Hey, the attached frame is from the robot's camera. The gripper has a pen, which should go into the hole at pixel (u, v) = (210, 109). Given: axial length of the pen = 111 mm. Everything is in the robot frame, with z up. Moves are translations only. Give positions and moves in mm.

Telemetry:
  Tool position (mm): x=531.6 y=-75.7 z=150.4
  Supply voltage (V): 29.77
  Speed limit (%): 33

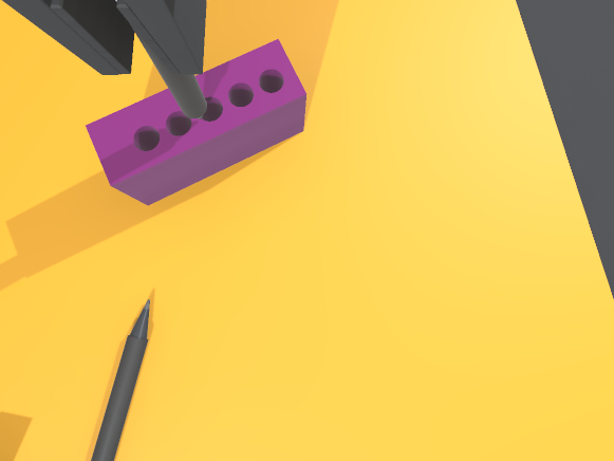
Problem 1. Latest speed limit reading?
33%
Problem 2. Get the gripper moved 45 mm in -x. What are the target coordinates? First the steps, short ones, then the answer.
Now at x=531.6 y=-75.7 z=150.4
Move by x=-45.0 y=0.0 z=0.0
x: 531.6 - 45.0 = 486.6
y: -75.7 + 0.0 = -75.7
z: 150.4 + 0.0 = 150.4
Answer: x=486.6 y=-75.7 z=150.4
